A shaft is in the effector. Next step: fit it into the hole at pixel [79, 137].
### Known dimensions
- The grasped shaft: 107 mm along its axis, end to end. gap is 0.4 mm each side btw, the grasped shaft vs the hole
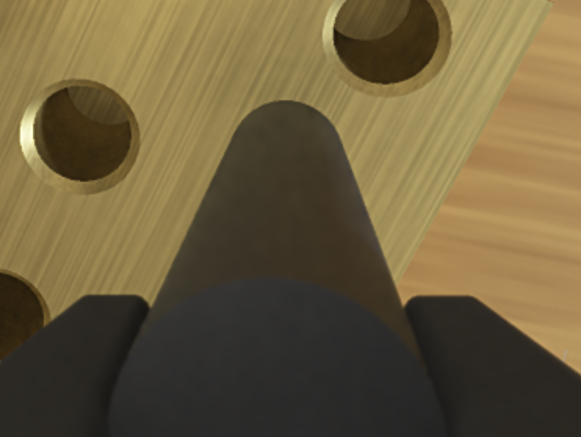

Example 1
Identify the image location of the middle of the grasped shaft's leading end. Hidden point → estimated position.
(286, 157)

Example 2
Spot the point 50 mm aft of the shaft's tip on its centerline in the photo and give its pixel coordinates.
(283, 224)

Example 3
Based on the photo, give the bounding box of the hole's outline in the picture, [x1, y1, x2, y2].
[30, 88, 129, 185]

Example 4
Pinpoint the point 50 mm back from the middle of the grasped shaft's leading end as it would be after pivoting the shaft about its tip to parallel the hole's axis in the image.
(297, 314)

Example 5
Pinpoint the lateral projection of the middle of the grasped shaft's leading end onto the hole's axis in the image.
(53, 185)

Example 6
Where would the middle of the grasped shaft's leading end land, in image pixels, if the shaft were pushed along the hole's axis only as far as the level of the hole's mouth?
(282, 112)

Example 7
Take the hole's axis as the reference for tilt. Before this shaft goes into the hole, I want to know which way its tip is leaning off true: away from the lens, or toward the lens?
Away from the lens

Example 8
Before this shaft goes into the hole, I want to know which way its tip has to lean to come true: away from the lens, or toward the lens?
Toward the lens

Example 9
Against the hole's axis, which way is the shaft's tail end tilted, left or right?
Left

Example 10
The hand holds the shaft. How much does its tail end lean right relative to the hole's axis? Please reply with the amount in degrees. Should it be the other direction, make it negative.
-5

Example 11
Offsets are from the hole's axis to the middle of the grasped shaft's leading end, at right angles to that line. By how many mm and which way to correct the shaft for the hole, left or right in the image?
36.8 mm left

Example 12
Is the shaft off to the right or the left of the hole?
It's off to the right.

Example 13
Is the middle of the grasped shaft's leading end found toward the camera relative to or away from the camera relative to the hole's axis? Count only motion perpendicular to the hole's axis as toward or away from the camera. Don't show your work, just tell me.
Toward

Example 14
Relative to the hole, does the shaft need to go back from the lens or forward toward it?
Back from the lens, 15.2 mm.
